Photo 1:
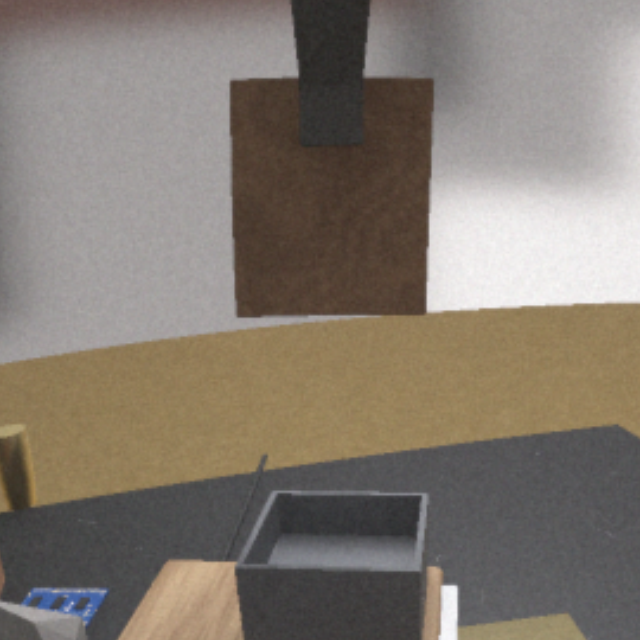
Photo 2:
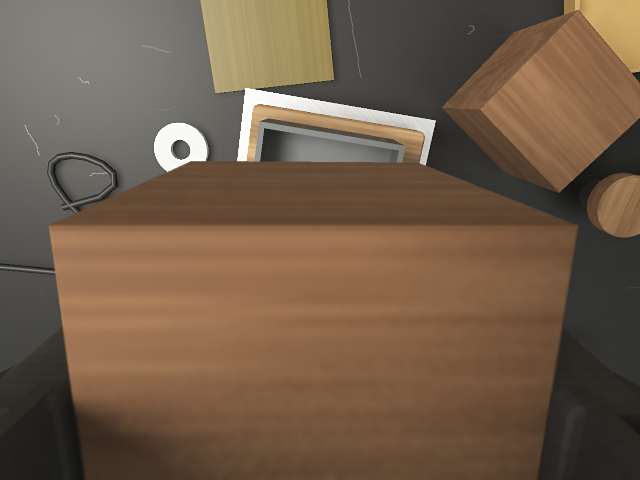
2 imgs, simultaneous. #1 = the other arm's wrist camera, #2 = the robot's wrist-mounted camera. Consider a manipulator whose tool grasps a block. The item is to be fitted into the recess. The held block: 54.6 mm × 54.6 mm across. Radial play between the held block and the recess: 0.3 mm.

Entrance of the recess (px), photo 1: (338, 527)
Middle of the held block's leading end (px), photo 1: (331, 294)
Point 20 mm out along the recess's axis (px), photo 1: (335, 473)
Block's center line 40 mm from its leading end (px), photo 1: (331, 169)
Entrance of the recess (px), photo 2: (321, 205)
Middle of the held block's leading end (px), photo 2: (305, 268)
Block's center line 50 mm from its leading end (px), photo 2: (312, 371)
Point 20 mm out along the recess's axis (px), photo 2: (321, 216)
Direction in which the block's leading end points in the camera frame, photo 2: [-0.05, -0.26, 0.96]
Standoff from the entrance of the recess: 80 mm
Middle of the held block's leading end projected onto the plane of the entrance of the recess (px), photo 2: (310, 203)
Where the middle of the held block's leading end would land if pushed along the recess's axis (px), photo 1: (340, 521)
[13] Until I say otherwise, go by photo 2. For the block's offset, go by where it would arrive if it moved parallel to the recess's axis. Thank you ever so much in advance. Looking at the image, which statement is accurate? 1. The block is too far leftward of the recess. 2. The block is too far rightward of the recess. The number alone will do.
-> 1
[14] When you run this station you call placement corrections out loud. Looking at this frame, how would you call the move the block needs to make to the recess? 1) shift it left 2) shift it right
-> 2
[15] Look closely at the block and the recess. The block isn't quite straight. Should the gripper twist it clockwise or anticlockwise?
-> clockwise
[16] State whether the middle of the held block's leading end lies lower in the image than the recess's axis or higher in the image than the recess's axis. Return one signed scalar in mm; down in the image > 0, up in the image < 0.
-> -1
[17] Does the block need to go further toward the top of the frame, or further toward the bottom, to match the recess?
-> Further toward the bottom
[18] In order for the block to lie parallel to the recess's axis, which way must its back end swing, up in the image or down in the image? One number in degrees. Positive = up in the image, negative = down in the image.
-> -1
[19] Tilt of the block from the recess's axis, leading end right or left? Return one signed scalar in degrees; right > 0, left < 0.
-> -3
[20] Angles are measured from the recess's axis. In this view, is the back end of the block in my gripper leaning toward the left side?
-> No
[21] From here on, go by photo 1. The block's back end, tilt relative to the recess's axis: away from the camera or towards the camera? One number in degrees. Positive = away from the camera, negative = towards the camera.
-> -3
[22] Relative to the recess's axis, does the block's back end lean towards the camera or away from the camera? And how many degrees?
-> Towards, 3°
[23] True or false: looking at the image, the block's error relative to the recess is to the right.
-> True
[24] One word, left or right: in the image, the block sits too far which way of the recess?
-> right
